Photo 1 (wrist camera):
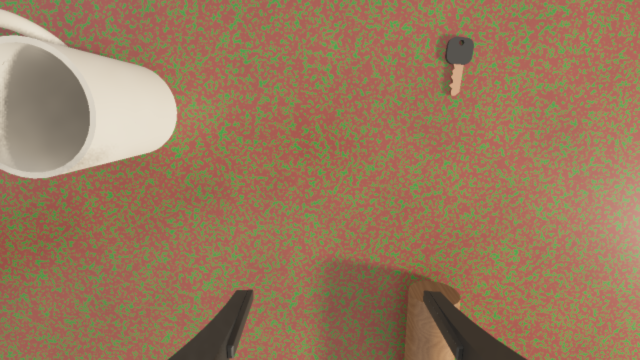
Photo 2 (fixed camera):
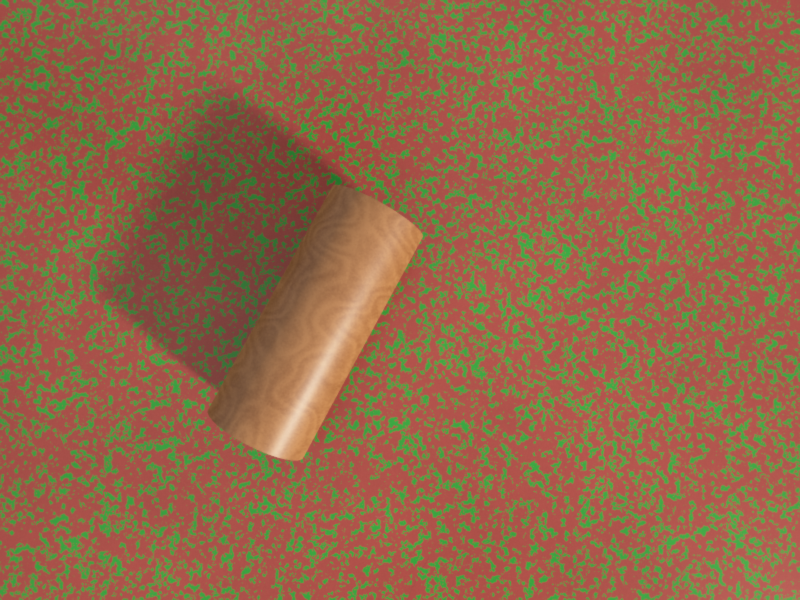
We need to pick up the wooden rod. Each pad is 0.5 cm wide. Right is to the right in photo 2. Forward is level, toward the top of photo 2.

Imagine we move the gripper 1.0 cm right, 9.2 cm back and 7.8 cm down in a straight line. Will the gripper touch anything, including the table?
No
